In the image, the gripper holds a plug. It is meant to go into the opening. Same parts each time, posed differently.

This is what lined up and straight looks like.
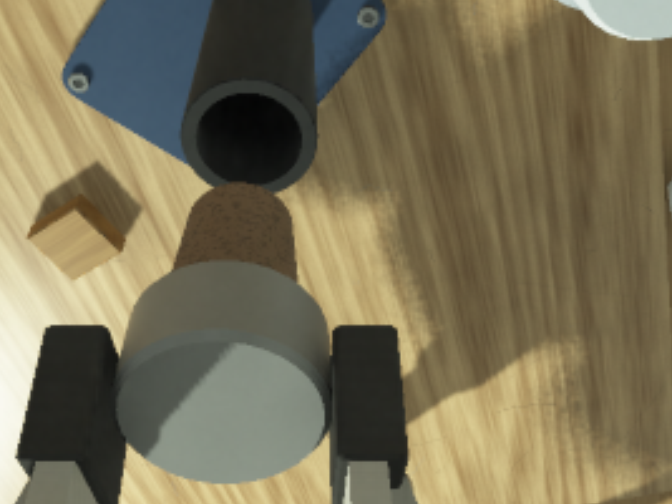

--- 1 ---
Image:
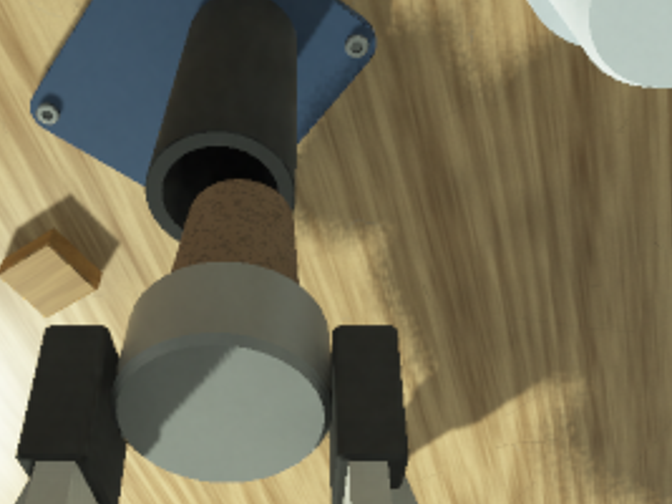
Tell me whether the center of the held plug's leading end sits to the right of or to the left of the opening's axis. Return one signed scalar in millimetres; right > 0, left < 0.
4.0
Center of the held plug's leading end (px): (241, 223)
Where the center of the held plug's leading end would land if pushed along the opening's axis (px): (244, 186)
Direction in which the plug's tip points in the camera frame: [0.00, -0.58, 0.82]

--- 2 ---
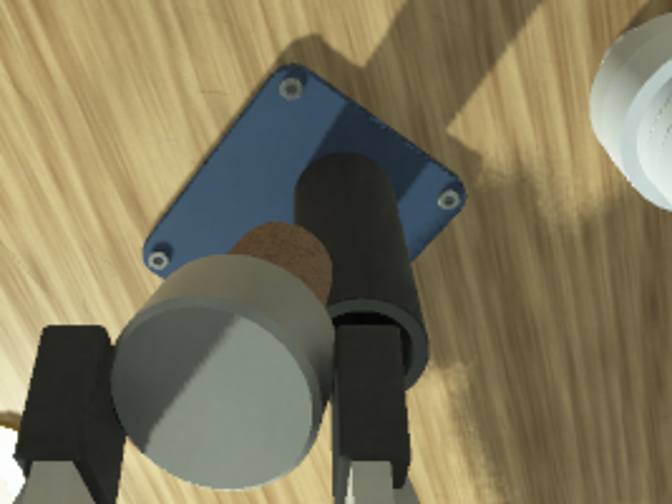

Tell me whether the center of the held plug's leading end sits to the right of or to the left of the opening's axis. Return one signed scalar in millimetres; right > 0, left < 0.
-13.5
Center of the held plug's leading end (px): (281, 270)
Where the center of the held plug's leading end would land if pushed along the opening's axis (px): (282, 241)
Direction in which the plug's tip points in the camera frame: [0.20, -0.32, 0.93]

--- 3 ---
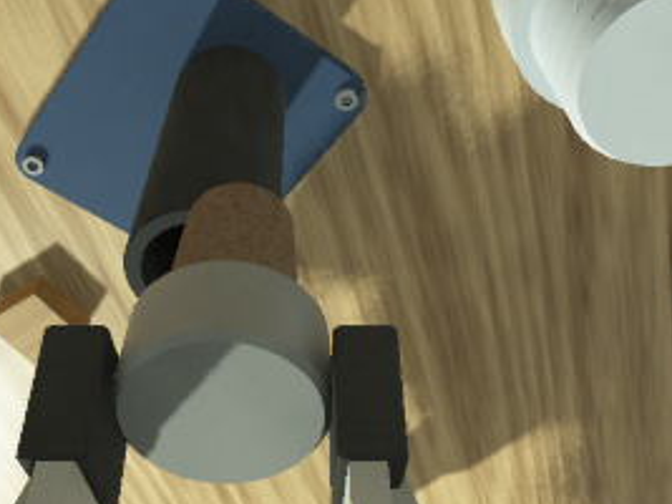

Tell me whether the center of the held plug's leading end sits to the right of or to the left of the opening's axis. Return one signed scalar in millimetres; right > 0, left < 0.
5.5
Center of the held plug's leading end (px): (240, 227)
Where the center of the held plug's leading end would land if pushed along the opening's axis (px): (240, 225)
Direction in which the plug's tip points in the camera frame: [0.00, -0.55, 0.83]
